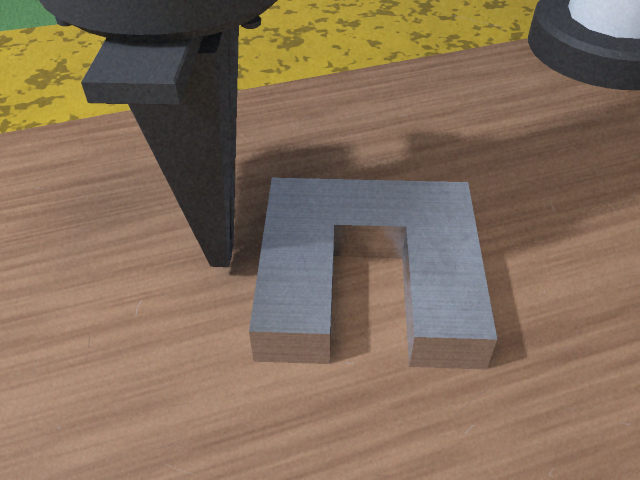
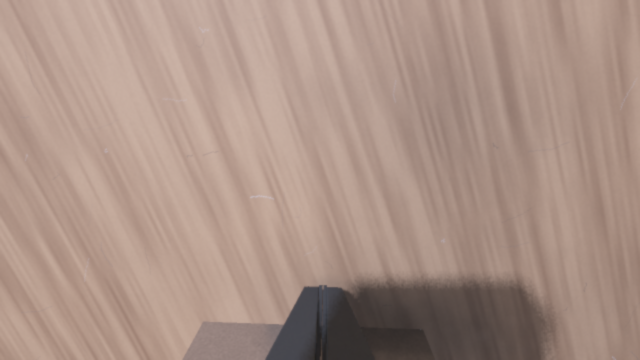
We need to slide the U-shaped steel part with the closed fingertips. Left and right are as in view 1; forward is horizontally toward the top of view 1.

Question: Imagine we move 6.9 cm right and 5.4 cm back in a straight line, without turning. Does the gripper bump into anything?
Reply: Yes
